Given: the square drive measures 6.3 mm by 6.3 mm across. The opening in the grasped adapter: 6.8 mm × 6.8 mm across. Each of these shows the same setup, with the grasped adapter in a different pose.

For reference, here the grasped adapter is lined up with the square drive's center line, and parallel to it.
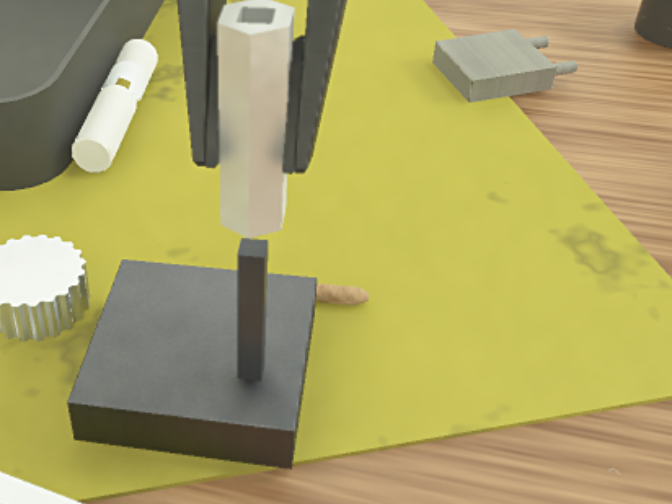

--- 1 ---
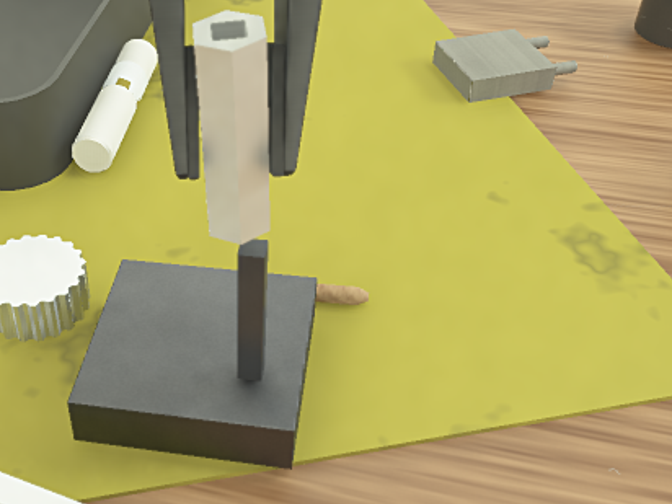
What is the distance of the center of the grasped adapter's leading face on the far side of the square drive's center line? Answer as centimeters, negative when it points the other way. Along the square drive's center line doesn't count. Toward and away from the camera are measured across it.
0.07

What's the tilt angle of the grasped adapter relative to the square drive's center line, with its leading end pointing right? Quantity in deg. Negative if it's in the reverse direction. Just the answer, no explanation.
2
